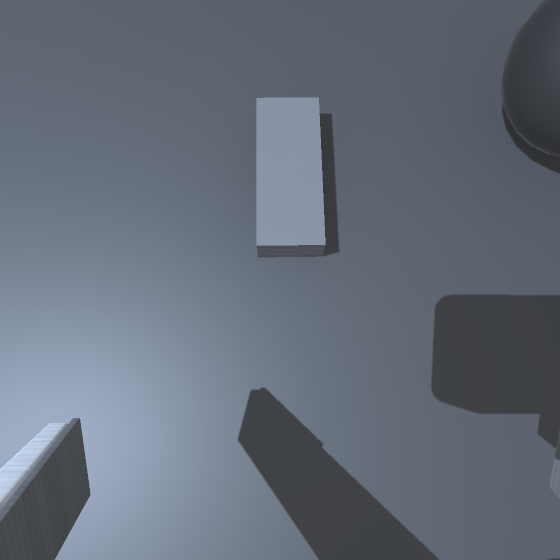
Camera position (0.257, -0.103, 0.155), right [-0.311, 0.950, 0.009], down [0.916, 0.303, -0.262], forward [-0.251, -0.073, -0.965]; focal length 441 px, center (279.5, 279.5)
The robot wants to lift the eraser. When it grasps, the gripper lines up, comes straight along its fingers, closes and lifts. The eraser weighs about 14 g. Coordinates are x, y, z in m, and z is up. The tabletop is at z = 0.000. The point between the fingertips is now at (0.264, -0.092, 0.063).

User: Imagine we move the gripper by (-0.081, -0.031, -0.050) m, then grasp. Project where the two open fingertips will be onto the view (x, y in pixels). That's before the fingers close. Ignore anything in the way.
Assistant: (161, 180) and (418, 178)

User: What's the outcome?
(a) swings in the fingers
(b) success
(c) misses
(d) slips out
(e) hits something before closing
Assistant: b
